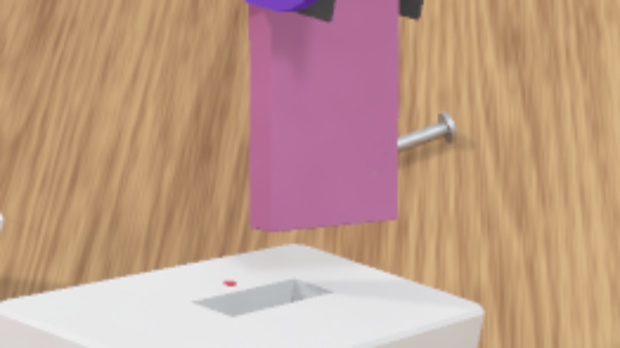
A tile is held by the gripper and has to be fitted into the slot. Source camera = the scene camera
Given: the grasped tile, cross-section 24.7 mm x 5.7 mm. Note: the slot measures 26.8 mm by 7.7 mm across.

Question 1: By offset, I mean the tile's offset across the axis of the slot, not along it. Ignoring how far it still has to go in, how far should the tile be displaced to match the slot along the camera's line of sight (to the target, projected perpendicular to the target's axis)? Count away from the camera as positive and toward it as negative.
-17 mm
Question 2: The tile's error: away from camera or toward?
Away from the camera.
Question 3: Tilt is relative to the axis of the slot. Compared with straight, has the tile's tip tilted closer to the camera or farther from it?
Closer to the camera.
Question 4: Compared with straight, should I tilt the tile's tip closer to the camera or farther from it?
Farther from the camera.
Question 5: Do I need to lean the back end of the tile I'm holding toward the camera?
Yes.
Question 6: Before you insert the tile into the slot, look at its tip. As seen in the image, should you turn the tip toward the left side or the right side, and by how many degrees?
The left side, 10 degrees
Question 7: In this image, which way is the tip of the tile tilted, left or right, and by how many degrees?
Right, 10 degrees
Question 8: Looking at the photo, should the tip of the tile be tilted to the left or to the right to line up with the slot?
To the left.
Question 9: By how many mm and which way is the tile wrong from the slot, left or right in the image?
7 mm right
